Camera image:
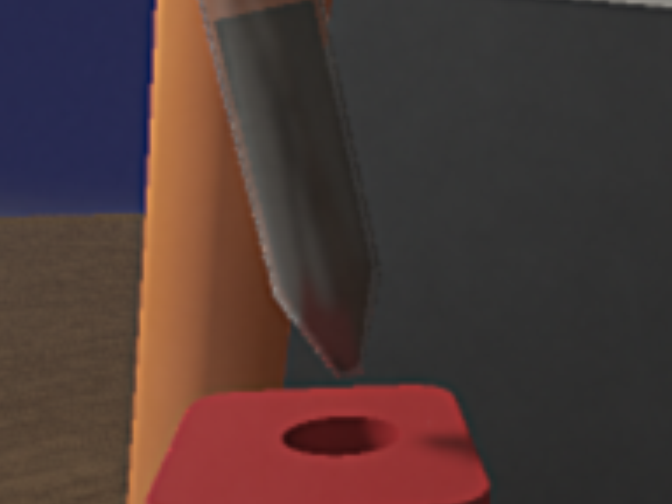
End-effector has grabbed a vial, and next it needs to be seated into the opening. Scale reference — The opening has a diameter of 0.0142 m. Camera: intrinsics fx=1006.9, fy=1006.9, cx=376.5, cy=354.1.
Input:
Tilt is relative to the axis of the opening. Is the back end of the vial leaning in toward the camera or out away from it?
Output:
toward
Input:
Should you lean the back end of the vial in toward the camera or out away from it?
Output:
away
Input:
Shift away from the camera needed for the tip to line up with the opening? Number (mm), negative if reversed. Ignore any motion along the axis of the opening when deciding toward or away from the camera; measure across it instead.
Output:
0
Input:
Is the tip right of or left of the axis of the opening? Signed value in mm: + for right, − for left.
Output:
1
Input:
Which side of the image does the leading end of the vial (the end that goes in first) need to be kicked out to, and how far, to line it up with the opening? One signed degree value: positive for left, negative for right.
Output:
11°
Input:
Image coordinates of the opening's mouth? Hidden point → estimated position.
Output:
(341, 435)
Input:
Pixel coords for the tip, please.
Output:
(349, 372)
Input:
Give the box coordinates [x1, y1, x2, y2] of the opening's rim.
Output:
[281, 416, 401, 456]
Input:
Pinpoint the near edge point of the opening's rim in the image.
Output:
(341, 455)
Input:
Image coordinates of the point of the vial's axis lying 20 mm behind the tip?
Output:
(310, 207)
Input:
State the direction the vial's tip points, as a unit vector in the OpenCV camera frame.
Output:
[0.20, 0.91, 0.36]
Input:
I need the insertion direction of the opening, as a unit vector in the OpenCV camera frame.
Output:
[0.03, 0.97, 0.25]
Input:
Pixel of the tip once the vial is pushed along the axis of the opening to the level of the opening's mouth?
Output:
(351, 435)
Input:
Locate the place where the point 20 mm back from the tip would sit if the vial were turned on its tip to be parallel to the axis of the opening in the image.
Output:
(343, 200)
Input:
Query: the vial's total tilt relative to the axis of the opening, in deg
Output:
12
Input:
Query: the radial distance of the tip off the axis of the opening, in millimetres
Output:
1
